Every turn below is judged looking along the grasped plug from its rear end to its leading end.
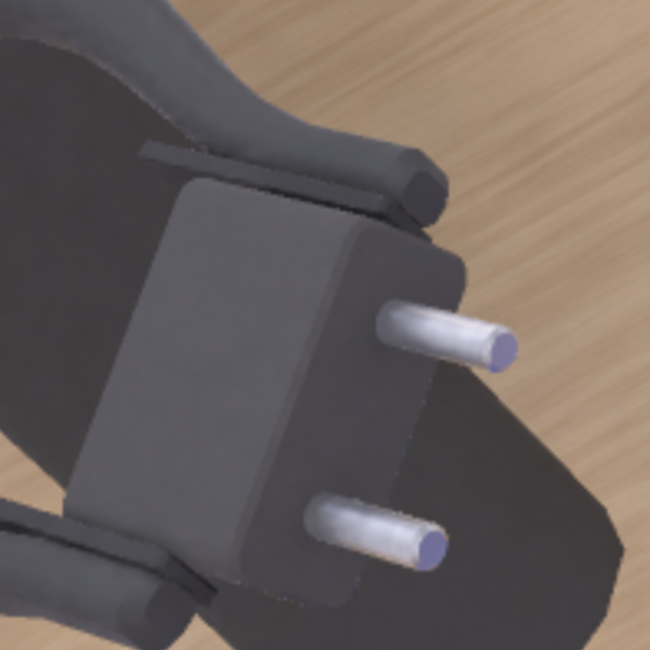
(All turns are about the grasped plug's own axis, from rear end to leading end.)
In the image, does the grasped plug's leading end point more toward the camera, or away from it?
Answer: Toward
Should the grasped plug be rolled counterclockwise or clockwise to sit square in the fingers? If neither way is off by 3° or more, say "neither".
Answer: Counterclockwise
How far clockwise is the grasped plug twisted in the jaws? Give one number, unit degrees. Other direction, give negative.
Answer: 15
